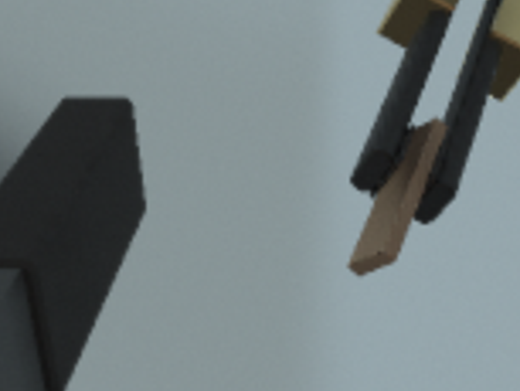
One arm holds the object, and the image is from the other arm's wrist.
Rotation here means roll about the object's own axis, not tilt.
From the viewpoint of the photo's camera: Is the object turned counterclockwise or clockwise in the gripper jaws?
clockwise

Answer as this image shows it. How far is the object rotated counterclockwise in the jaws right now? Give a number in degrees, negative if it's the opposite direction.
-18

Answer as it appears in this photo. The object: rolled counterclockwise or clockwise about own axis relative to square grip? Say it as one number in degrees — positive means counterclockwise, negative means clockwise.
-18
